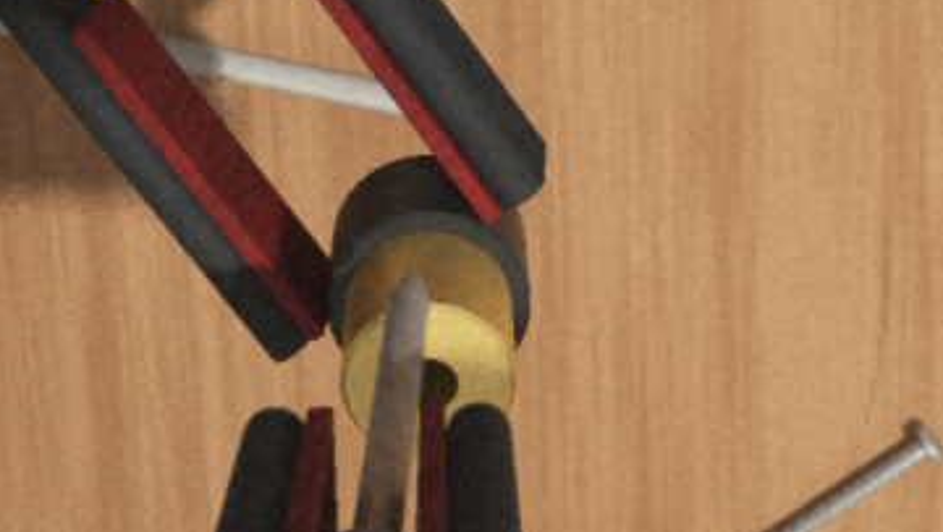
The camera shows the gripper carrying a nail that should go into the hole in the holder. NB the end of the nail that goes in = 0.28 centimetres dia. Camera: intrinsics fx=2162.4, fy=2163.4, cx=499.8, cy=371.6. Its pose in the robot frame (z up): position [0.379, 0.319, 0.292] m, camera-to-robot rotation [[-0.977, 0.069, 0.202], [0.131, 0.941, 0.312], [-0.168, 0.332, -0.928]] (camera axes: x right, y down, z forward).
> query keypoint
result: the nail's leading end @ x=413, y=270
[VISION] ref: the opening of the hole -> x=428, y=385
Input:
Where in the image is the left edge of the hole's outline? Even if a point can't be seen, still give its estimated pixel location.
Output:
x=398, y=384
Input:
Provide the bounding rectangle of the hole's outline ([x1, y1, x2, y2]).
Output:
[398, 358, 458, 411]
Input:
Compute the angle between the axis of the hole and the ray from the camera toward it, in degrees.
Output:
28°
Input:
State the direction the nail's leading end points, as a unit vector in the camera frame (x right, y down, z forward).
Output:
[0.04, -0.54, 0.84]
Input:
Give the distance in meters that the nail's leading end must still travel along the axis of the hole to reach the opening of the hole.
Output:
0.0024 m
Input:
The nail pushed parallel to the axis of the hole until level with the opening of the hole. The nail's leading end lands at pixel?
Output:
x=413, y=255
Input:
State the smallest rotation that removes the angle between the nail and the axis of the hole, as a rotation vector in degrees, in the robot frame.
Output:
[4, -4, 2]
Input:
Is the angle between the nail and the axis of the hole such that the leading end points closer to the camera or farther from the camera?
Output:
closer
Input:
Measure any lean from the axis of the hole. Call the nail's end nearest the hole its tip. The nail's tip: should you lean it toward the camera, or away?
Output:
away
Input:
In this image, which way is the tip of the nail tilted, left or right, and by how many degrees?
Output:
Right, 3 degrees
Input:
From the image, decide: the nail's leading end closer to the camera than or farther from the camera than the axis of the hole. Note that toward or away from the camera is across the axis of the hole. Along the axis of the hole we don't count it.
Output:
closer
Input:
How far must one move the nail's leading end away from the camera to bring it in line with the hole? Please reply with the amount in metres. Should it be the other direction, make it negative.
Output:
0.0100
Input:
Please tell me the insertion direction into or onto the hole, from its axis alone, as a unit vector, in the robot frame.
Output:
[0.17, -0.17, -0.97]
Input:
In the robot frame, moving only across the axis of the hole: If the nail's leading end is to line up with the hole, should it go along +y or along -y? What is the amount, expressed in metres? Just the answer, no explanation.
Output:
+y, 0.0099 m
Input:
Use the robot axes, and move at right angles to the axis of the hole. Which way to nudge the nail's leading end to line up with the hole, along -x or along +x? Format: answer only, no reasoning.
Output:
+x
